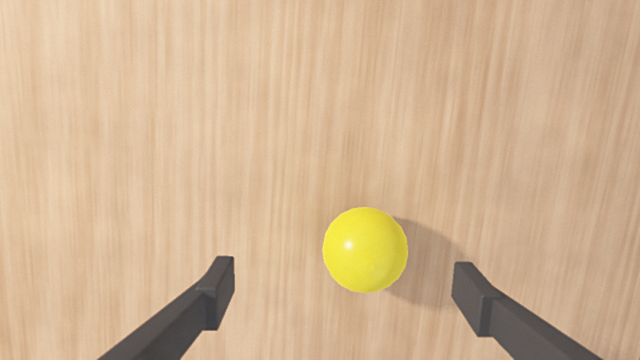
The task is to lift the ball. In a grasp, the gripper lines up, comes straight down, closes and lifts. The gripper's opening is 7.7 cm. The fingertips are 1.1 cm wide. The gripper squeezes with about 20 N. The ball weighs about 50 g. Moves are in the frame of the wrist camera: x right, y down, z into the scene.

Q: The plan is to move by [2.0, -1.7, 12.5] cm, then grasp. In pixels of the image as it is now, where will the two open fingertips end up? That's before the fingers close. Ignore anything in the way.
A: [305, 204] and [421, 207]

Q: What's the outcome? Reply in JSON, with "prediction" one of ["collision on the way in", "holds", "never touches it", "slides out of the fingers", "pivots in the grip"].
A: {"prediction": "slides out of the fingers"}

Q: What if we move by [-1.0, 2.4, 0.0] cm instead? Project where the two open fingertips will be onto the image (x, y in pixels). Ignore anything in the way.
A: [205, 340] and [423, 346]

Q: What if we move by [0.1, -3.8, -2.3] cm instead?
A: [223, 163] and [482, 170]

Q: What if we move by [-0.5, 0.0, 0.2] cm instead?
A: [222, 272] and [436, 277]

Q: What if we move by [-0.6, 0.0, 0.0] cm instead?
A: [218, 274] and [435, 279]

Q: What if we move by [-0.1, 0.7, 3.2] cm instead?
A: [249, 273] and [426, 278]

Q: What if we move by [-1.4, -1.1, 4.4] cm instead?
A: [224, 228] and [390, 232]

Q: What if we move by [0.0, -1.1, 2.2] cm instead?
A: [247, 233] and [435, 238]

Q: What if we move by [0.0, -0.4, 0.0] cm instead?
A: [235, 261] and [452, 267]
